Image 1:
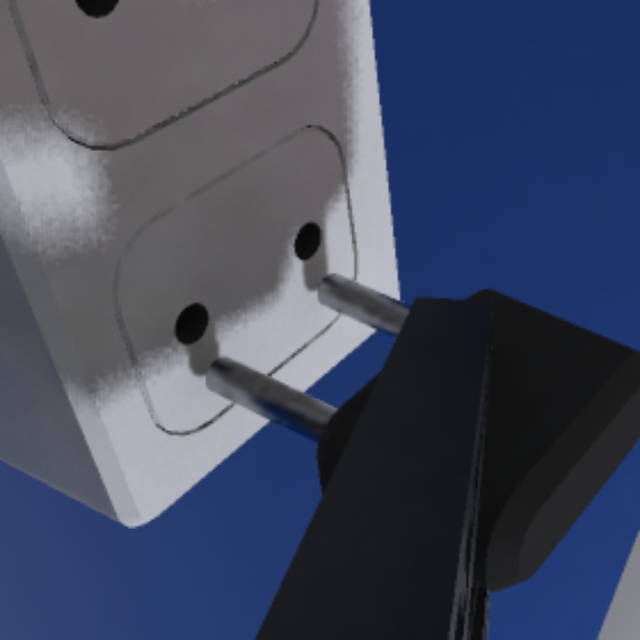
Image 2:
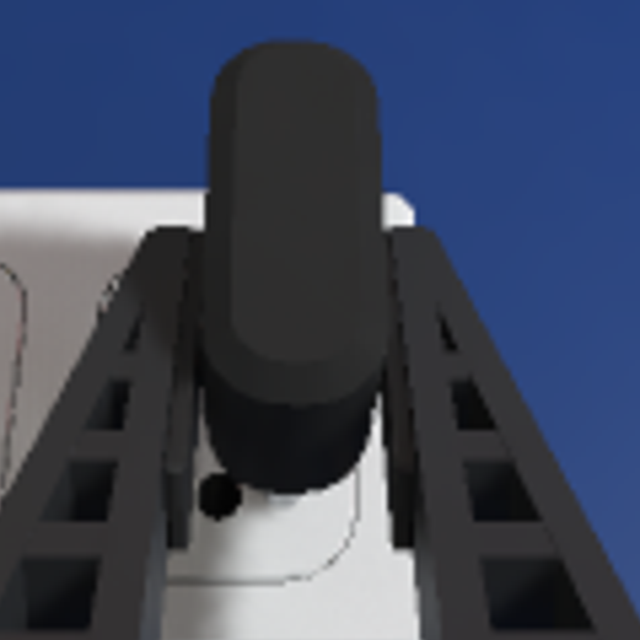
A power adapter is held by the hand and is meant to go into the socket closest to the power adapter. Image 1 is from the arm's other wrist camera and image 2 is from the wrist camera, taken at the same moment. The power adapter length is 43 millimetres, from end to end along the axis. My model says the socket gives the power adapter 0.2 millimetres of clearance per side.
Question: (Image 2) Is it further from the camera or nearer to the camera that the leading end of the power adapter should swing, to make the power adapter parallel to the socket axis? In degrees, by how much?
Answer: 0°
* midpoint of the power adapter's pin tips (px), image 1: (274, 328)
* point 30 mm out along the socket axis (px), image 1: (472, 373)
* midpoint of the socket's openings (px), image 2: (221, 405)
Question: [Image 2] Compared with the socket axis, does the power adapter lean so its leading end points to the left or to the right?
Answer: left
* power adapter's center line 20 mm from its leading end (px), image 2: (288, 315)
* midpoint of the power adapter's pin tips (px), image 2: (282, 397)
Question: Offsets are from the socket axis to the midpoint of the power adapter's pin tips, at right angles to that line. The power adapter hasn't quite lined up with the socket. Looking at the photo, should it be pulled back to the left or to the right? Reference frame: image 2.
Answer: It should be pulled back to the left.
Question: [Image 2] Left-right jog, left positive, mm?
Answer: 6.6 mm
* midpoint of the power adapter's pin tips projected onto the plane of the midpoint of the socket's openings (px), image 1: (264, 324)
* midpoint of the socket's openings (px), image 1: (252, 280)
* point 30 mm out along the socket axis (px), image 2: (209, 276)
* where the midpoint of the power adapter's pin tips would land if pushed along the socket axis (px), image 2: (282, 402)
